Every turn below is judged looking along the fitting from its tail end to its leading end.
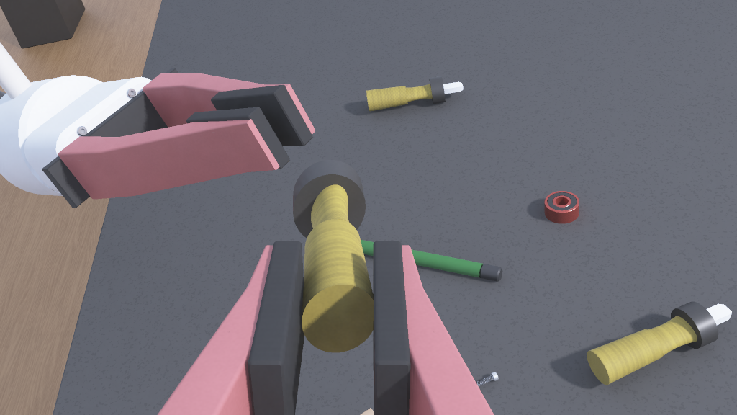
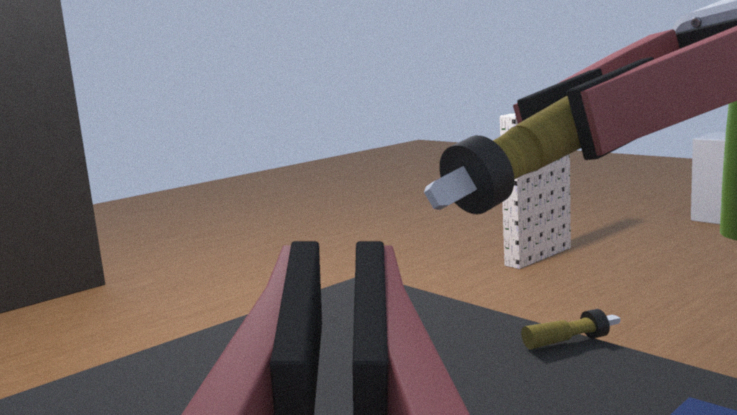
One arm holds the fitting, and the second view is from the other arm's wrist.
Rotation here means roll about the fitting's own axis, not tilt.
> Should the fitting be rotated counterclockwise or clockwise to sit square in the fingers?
counterclockwise
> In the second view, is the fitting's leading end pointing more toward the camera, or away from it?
toward
